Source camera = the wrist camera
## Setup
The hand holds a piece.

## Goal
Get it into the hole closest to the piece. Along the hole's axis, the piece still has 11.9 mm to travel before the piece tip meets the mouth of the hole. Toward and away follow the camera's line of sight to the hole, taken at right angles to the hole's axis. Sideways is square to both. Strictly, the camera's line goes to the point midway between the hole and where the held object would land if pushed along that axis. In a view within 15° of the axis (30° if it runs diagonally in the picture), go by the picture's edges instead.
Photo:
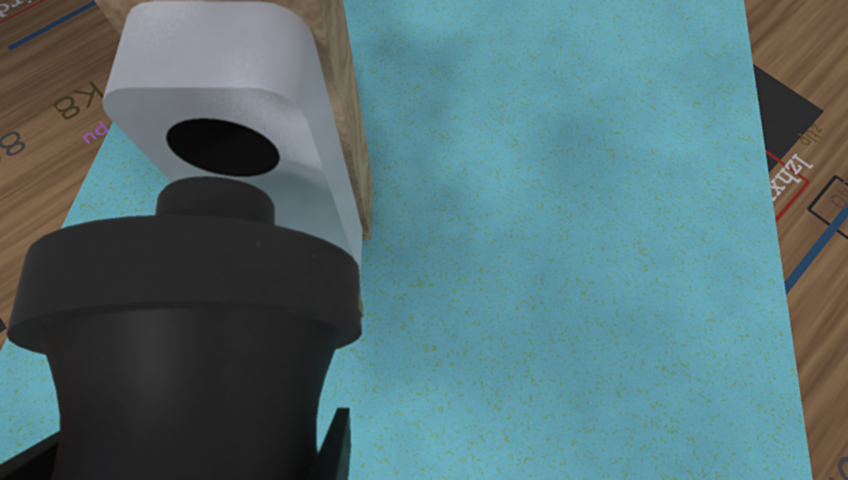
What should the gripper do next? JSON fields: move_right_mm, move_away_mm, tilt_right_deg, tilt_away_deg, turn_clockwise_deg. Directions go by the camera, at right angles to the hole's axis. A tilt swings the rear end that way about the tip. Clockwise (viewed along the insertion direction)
{"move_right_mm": -0.5, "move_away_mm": -0.4, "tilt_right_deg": -4, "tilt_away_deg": 2, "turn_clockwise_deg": 0}

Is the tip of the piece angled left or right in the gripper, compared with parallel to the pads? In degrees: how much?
5 degrees left

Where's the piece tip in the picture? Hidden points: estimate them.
(219, 202)

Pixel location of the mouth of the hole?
(225, 150)

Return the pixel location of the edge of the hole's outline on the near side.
(229, 121)

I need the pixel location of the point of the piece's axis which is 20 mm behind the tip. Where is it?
(211, 296)

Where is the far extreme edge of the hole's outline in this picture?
(221, 175)

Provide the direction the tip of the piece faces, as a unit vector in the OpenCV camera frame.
[-0.09, -0.92, 0.37]

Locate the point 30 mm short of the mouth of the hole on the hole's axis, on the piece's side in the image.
(202, 286)

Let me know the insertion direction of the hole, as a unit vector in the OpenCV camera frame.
[-0.02, -0.92, 0.38]

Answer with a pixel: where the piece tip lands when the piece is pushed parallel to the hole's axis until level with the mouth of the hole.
(227, 152)

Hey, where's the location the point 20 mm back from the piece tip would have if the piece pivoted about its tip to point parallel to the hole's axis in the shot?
(203, 296)
